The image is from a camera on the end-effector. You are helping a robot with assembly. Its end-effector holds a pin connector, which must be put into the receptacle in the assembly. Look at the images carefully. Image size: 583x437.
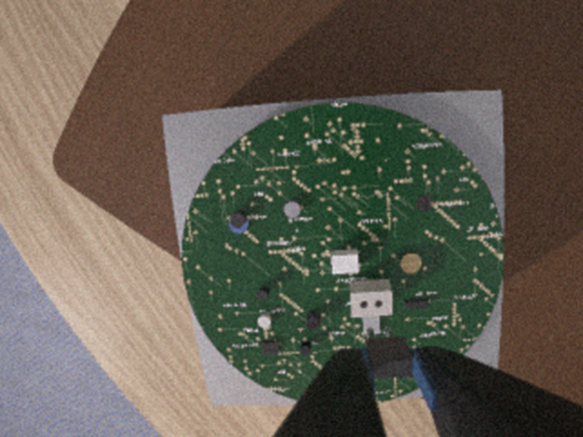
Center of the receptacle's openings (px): (371, 304)
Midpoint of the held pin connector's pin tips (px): (378, 329)
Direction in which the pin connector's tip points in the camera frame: [-0.08, -0.22, 0.97]
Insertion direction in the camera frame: [0.01, -0.21, 0.98]
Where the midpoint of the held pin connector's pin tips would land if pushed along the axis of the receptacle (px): (374, 301)
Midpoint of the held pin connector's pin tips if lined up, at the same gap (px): (375, 332)

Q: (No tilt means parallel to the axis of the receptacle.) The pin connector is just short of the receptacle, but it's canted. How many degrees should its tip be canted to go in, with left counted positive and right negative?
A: -5°

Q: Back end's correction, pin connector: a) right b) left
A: b

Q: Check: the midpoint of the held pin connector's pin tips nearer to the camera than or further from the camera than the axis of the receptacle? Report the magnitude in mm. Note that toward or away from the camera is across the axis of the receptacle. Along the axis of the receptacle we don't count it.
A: 0.8 mm nearer

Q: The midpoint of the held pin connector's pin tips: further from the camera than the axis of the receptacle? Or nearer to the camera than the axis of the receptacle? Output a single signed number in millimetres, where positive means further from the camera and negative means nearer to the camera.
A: -0.8

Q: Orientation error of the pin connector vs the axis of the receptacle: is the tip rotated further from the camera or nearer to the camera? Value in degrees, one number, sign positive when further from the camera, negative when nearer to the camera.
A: -1

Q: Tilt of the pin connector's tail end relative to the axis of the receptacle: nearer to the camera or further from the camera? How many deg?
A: 1° further

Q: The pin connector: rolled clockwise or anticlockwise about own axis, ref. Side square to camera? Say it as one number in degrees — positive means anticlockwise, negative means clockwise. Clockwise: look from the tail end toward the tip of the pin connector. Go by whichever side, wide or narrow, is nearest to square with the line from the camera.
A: -19
